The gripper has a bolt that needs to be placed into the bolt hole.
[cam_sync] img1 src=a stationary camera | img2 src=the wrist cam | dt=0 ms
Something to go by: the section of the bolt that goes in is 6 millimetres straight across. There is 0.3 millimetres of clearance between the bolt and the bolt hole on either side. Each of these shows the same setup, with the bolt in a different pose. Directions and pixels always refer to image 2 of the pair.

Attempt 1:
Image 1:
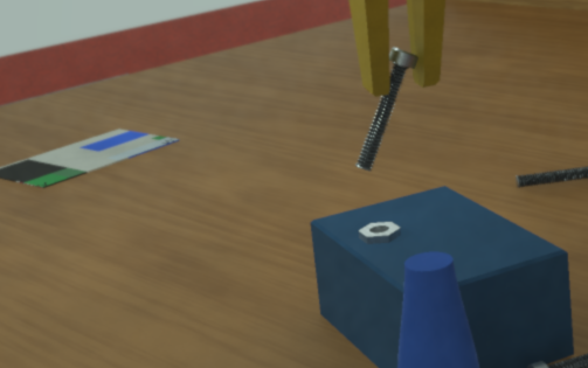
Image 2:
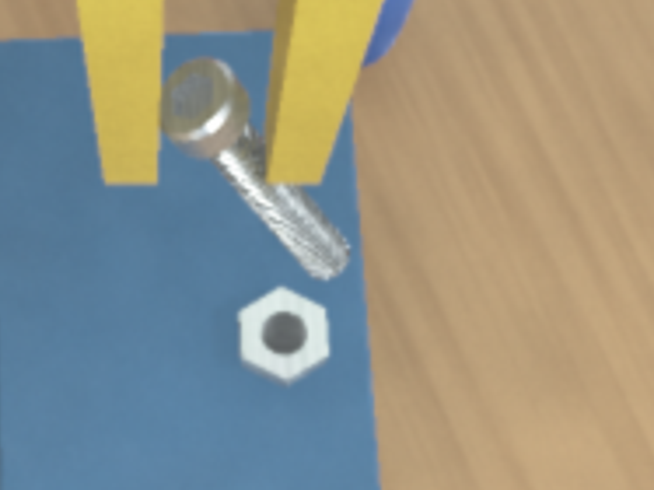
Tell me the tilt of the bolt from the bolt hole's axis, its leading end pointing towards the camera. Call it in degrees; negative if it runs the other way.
-8

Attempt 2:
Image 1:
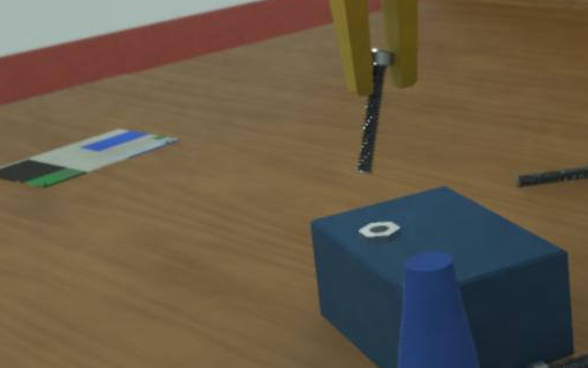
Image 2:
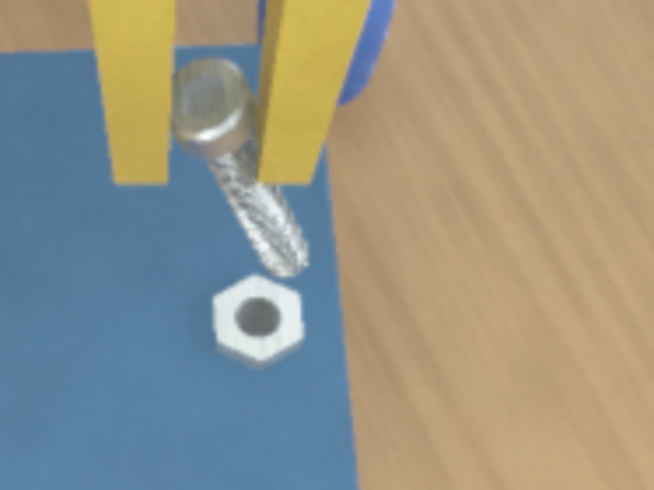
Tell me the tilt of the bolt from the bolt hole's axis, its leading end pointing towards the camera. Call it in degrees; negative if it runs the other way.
-12

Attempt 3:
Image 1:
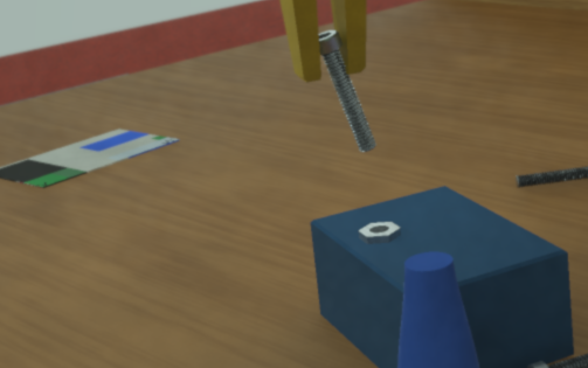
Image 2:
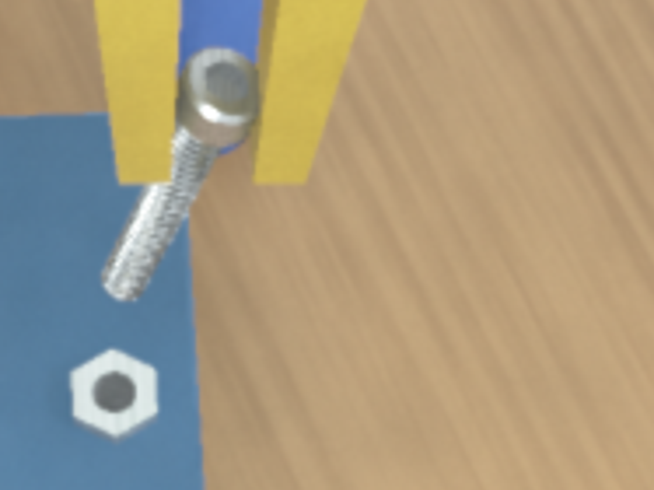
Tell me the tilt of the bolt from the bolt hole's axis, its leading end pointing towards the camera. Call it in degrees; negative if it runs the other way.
0
